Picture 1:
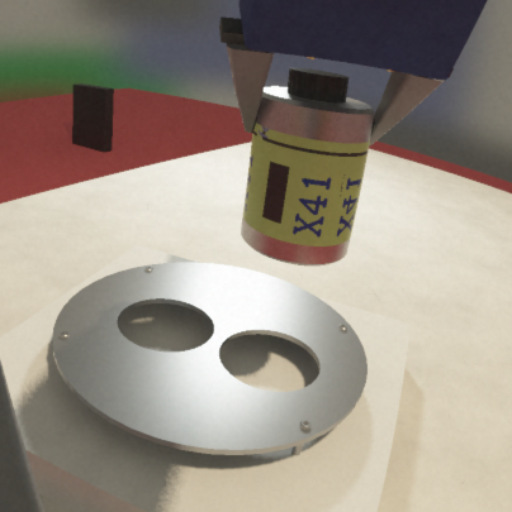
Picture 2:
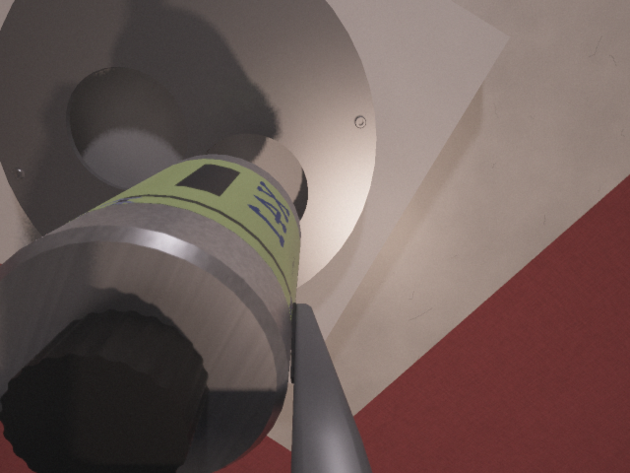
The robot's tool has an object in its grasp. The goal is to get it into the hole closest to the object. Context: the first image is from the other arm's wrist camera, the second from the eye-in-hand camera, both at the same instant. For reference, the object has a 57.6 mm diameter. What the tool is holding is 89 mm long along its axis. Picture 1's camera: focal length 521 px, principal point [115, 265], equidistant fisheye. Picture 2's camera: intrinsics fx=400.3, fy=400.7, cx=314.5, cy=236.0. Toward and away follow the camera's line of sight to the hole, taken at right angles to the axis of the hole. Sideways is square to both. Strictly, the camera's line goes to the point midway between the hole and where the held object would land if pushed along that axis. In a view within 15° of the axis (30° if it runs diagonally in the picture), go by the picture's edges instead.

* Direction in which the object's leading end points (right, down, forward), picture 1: [-0.03, 0.89, 0.46]
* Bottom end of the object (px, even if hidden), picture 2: [221, 233]
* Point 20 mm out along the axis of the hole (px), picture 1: [276, 329]
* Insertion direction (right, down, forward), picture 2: [0.00, -0.34, 0.94]
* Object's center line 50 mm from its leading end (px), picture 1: [309, 149]
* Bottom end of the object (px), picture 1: [293, 242]
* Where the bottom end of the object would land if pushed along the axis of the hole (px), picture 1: [270, 355]
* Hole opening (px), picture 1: [270, 358]

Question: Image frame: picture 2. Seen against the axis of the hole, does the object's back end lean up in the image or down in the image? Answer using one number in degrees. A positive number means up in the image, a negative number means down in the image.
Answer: -1
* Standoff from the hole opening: 72.9 mm

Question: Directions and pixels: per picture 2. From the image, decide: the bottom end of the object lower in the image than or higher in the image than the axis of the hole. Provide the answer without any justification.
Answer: Higher

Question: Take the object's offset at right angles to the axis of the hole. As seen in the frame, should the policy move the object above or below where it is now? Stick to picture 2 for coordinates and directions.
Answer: Below
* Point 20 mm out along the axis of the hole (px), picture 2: [244, 202]
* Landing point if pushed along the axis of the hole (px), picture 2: [251, 188]
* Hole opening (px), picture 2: [251, 192]

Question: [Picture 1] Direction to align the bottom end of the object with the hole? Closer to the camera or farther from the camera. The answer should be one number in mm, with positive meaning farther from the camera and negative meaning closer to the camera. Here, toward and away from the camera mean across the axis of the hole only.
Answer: -2.5

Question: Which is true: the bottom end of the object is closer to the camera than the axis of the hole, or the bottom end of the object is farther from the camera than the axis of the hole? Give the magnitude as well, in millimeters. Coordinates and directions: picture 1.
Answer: Farther, 2.5 mm
